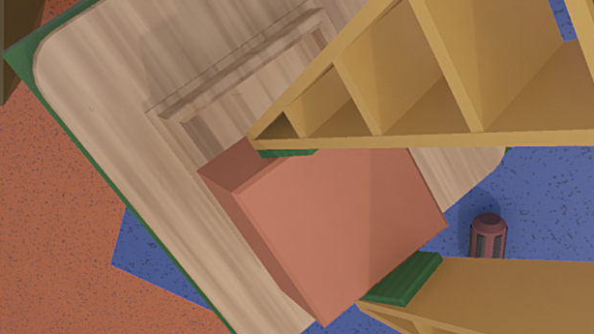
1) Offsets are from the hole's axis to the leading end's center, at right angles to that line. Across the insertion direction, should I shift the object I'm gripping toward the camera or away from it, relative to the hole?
I should shift it away from the camera.
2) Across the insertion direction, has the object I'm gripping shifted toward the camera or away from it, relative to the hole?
It has shifted toward the camera.
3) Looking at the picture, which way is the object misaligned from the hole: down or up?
Down
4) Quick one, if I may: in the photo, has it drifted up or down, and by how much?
Down, 10.4 mm
